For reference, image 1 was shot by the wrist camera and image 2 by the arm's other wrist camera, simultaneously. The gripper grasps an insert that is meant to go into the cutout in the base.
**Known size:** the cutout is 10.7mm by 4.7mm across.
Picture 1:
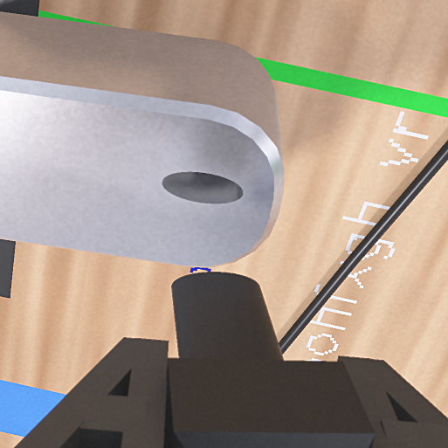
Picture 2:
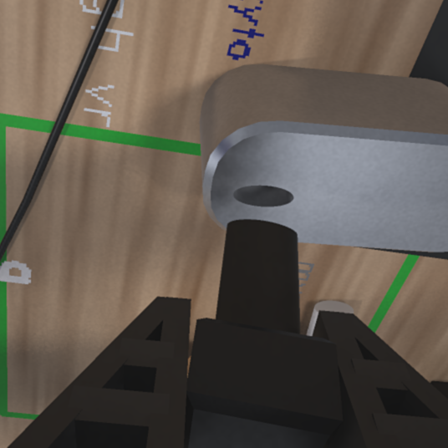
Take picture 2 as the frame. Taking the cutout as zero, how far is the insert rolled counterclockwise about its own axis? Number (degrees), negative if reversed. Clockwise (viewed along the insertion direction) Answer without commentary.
+2
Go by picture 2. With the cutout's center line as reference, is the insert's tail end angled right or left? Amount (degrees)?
Left, 10°
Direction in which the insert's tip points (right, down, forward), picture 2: [0.15, -0.59, 0.79]
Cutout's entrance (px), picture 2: [263, 196]
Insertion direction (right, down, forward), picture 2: [-0.01, -0.50, 0.86]
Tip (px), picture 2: [262, 228]
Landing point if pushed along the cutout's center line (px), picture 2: [251, 175]
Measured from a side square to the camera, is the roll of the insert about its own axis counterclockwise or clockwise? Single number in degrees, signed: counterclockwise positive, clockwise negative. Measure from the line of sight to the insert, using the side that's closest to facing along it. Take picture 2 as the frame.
-7
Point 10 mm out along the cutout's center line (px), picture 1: [197, 234]
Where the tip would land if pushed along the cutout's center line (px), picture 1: [219, 217]
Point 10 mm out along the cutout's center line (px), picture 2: [272, 236]
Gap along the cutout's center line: 13.3 mm
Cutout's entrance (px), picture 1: [202, 187]
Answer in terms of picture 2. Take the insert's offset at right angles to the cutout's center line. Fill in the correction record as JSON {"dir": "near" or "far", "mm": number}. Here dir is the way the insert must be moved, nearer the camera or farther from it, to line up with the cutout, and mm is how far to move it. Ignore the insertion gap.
{"dir": "far", "mm": 5.0}
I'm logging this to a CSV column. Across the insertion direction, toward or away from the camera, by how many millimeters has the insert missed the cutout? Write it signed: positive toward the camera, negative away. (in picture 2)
5.0
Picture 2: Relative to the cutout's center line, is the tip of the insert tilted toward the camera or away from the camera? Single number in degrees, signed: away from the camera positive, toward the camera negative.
-4
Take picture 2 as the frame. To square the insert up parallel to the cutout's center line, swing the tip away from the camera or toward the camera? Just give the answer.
Away
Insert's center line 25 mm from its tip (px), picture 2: [253, 408]
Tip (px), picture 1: [215, 285]
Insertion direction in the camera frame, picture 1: [0.11, -0.44, 0.89]
